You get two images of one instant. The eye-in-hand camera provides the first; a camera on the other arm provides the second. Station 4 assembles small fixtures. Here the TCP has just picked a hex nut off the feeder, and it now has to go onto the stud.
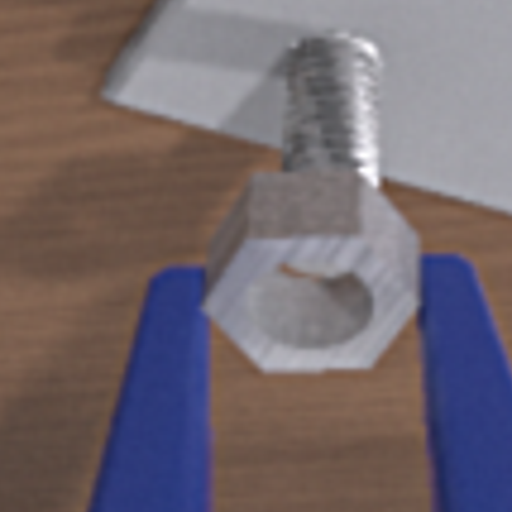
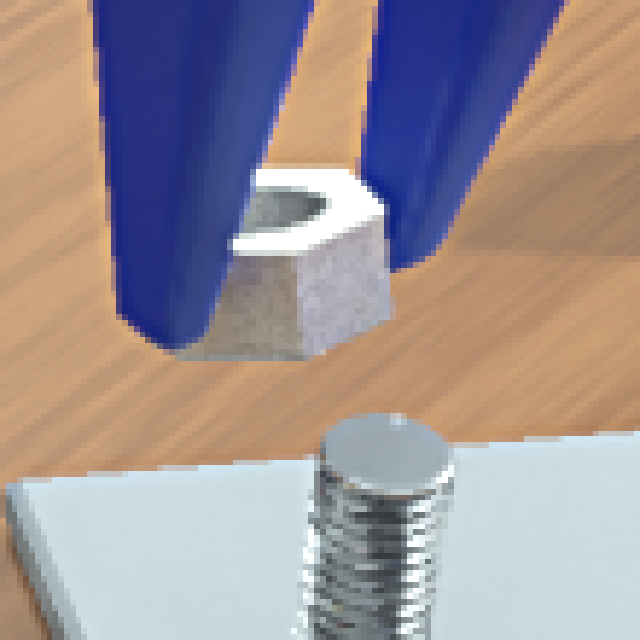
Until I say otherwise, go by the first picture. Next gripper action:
Tilt the hex nut's back end 17.1° further from the camera, pivoting on its leading end. Shift the hex nut 1.1 mm to the right and 9.7 mm further from the camera. Then push it straight on.
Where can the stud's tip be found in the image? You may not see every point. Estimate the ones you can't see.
(327, 254)
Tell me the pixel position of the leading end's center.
(313, 235)
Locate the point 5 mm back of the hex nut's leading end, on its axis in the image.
(310, 286)
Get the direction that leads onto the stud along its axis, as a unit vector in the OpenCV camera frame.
[0.03, -0.82, 0.58]
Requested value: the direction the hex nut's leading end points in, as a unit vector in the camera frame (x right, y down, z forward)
[0.03, -0.61, 0.79]
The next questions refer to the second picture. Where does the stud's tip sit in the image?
(388, 450)
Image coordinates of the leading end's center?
(267, 321)
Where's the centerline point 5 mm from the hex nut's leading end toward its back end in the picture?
(258, 240)
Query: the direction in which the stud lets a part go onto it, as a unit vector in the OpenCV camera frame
[-0.06, 0.84, 0.54]
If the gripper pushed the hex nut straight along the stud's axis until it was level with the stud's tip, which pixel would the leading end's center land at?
(260, 374)
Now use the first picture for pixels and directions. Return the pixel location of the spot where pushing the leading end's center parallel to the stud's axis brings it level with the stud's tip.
(314, 190)
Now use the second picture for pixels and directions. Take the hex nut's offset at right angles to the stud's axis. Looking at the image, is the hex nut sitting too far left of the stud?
Yes
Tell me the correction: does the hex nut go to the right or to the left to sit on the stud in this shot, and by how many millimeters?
To the right, 7.8 millimeters
